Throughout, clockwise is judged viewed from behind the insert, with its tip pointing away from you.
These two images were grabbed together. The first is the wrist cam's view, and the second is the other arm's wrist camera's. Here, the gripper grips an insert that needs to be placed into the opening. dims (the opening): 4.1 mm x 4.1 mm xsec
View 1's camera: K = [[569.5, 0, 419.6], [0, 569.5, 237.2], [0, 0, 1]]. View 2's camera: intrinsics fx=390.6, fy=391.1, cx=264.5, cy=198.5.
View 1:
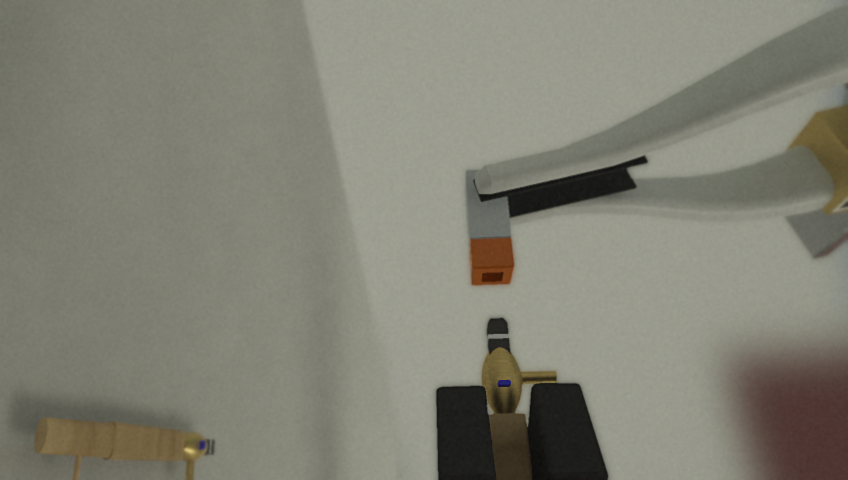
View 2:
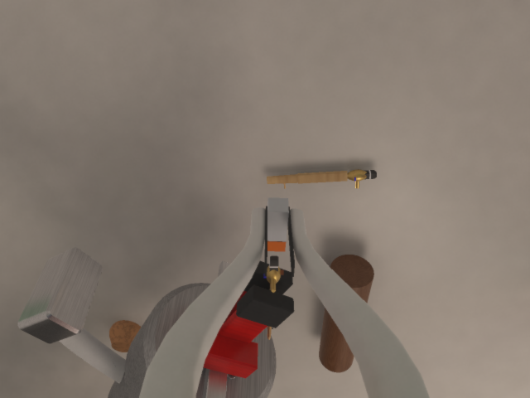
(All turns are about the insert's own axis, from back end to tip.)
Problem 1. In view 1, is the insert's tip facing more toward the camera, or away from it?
Away
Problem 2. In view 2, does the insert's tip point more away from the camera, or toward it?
Toward
